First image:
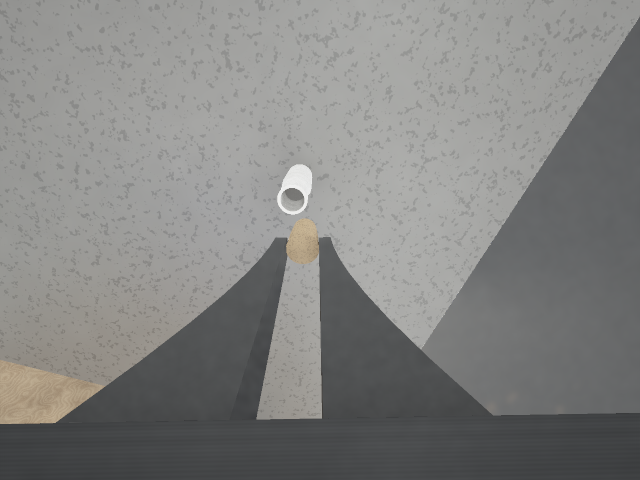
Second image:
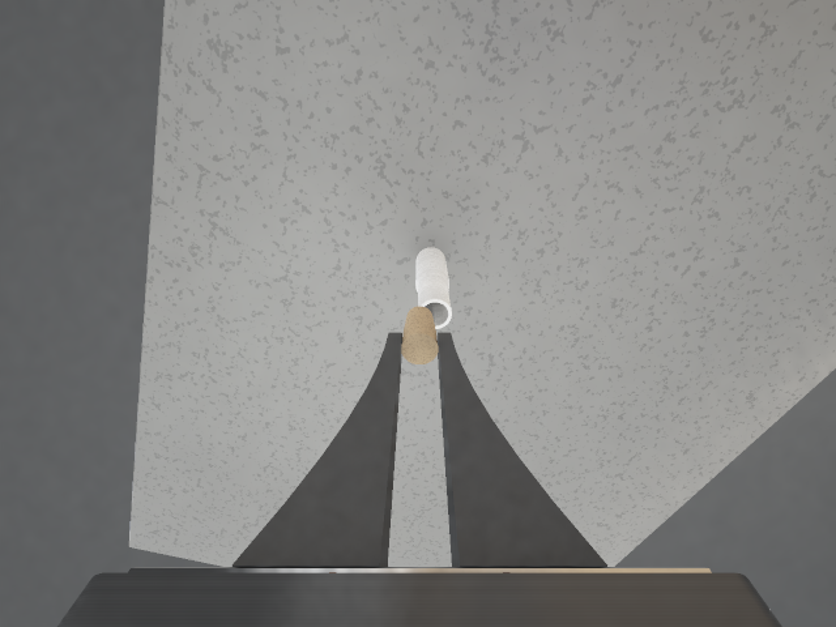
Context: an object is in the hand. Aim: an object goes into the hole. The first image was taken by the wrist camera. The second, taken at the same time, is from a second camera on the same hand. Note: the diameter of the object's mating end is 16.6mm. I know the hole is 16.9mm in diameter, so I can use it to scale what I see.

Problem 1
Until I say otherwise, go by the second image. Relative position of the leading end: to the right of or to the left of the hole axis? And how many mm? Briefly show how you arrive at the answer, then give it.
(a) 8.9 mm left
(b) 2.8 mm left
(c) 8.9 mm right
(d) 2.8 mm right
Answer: Leading end at x=419, y=317, hole at x=434, y=314
Gap along the axis ≈ 26.6 mm
Pushed straight in, it lands at x=419, y=296
Its miss has a component of 14.4 px left
Scale that way ≈ 1.62 px/mm
Offset = 14.4 / 1.62 = 8.9 mm
Answer: a
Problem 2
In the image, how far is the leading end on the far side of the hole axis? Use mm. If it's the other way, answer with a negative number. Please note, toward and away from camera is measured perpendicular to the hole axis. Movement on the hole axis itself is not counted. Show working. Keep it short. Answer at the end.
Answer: The second image: leading end at x=419, y=317, hole at x=434, y=314
The first image: leading end at x=304, y=229, hole at x=292, y=199
Let g be the gap along the axis, d the offset away from the second image's camera, and s the offset to the right in the second image
s ≈ -8.9 mm
In the second image it looks 1.2 mm out along the axis: 0.47 g + 0.88 d + 0.04 s = 1.2
In the first image it looks 14.8 mm out along the axis: 0.26 g - 0.89 d + 0.37 s = 14.8
Solving: g = 26.7 mm, d = -12.5 mm
Answer: -12.5
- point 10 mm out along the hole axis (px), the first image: x=291, y=203
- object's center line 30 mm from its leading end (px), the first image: x=302, y=248
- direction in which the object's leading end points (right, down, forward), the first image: [-0.02, -0.36, 0.93]
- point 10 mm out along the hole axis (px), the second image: x=435, y=322
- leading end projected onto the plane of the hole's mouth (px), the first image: x=306, y=216
